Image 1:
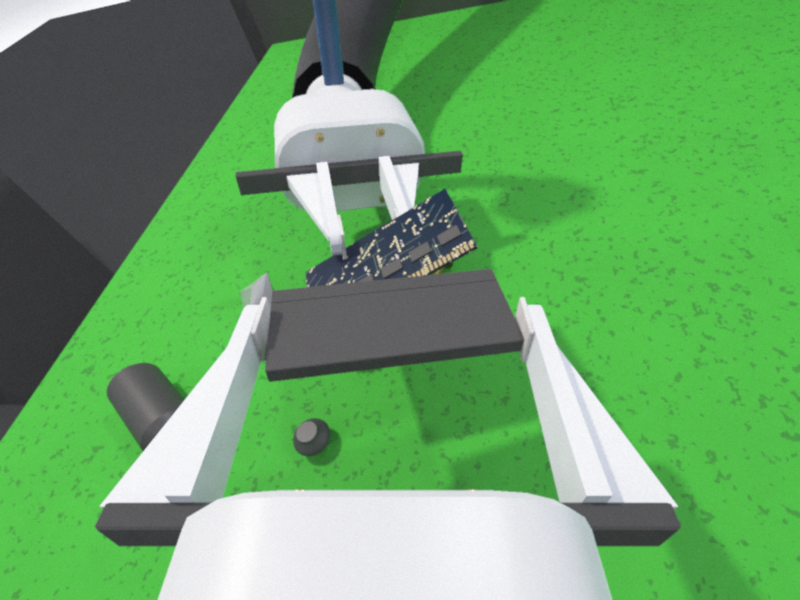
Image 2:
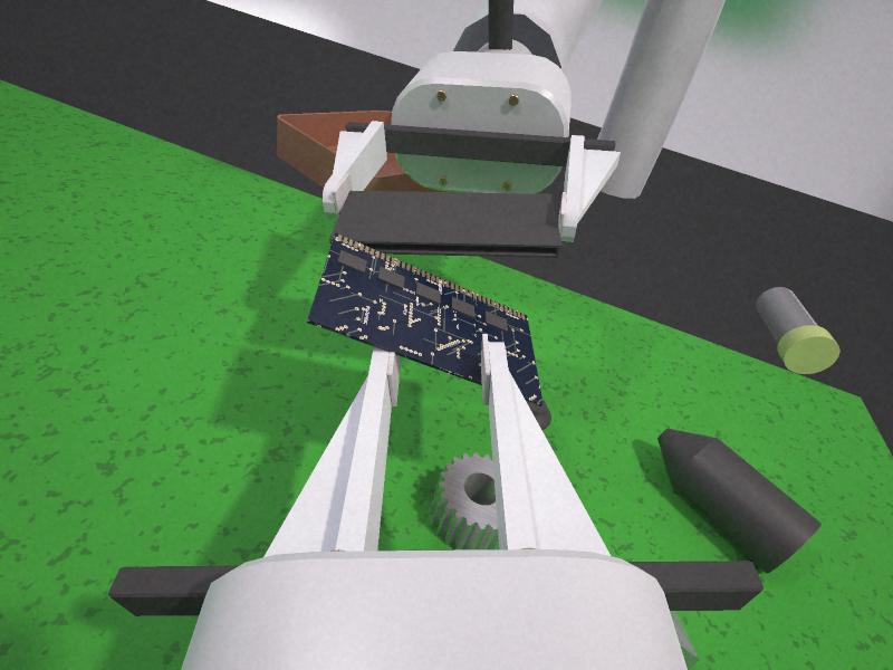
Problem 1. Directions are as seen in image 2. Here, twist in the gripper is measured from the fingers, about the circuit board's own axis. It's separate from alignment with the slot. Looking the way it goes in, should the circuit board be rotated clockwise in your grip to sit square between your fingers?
No

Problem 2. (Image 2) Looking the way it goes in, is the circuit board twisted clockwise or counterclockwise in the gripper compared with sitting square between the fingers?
It's twisted clockwise in the gripper.

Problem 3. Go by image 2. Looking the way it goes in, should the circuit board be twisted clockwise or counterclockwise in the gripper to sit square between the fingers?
It should be twisted counterclockwise in the gripper.

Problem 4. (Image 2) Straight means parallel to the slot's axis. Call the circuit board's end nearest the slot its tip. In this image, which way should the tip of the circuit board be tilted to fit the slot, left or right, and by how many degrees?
Right, 3 degrees

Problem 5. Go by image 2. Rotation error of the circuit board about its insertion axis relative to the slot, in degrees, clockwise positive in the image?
+29

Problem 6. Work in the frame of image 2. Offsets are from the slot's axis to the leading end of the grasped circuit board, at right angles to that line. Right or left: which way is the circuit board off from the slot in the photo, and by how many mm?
Left, 1.5 mm

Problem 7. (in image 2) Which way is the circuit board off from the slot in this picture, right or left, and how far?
Left, 1.5 mm

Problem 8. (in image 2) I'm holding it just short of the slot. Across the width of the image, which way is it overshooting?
To the left.

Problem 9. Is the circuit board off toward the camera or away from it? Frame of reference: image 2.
away

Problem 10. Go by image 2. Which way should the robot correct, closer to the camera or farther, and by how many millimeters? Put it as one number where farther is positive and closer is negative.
-10.2 mm

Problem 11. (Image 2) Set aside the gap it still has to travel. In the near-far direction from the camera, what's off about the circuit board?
It's too far from the camera.
